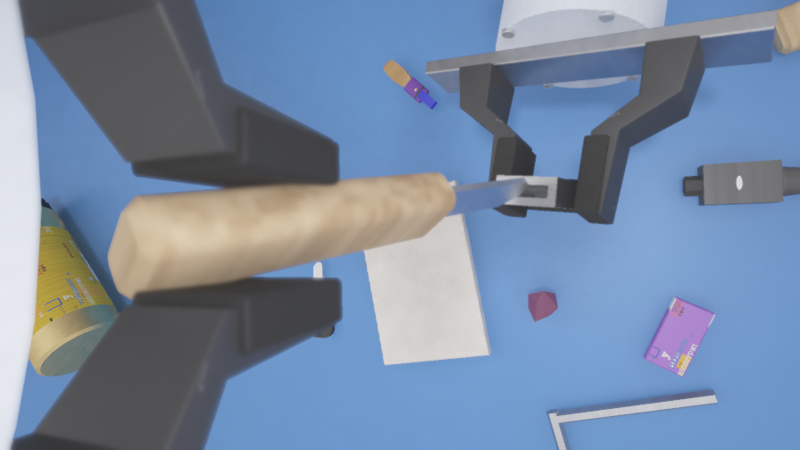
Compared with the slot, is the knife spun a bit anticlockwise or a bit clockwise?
anticlockwise
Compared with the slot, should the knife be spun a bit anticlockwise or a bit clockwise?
clockwise
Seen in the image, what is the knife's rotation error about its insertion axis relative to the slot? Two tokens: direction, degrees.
anticlockwise 39.2
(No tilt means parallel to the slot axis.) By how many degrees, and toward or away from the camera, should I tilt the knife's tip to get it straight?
4.7 degrees, away from the camera.
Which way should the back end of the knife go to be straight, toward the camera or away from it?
Toward the camera, by 4.7°.
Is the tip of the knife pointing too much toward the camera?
Yes
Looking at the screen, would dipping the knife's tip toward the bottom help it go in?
Yes
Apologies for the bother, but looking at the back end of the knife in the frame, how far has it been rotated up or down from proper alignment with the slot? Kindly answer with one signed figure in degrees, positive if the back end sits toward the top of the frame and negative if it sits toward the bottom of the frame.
-8.3°
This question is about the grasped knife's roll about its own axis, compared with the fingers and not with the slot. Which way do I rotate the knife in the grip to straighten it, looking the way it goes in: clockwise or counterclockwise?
clockwise
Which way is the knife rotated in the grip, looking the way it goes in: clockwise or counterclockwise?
counterclockwise
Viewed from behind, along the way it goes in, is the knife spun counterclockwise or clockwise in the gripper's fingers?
counterclockwise
